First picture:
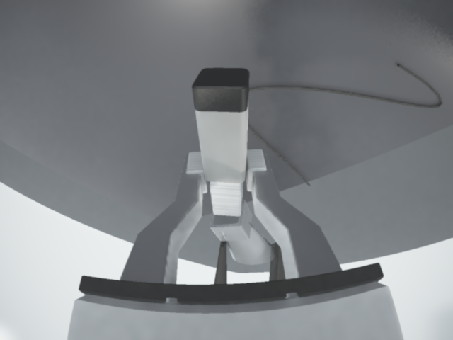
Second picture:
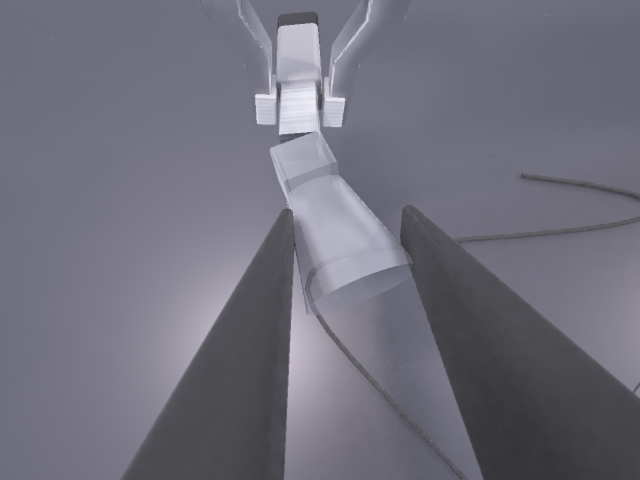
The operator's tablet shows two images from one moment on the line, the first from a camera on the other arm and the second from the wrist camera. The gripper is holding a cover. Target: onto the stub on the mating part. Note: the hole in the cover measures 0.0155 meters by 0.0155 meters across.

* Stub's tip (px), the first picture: (228, 204)
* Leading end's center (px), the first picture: (227, 212)
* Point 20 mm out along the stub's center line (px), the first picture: (229, 222)
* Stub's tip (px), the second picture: (300, 147)
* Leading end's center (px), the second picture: (298, 157)
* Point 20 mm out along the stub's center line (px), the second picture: (301, 188)
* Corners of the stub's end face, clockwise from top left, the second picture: (278, 134), (318, 131), (321, 158), (284, 161)
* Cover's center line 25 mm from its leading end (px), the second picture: (322, 206)
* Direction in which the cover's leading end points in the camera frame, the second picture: [-0.35, -0.78, 0.51]
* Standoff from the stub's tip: 6.4 mm
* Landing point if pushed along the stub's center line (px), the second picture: (298, 144)
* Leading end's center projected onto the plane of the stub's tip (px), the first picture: (226, 206)
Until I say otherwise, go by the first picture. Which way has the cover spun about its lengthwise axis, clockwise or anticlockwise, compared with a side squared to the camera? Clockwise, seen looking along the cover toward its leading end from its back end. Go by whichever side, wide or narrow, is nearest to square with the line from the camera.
Anticlockwise
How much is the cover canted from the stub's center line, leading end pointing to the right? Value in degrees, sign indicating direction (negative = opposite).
-19
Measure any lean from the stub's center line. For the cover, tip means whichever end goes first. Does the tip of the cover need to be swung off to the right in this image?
Yes.
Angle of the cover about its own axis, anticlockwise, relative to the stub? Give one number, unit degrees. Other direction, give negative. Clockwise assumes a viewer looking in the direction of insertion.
2
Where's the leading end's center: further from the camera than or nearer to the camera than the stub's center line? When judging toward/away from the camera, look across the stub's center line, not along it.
Nearer
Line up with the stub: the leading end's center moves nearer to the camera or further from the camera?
Further
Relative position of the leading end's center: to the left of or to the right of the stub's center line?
Left
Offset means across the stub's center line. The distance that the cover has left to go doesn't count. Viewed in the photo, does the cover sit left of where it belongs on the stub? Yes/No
Yes
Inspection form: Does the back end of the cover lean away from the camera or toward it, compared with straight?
The back end leans 4° toward the camera.
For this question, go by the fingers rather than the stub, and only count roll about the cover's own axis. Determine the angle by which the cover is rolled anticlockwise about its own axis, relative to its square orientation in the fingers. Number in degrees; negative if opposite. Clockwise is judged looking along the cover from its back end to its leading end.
6
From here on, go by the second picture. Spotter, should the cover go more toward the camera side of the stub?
No
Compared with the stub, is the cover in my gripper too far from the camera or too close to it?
It's too close to the camera.
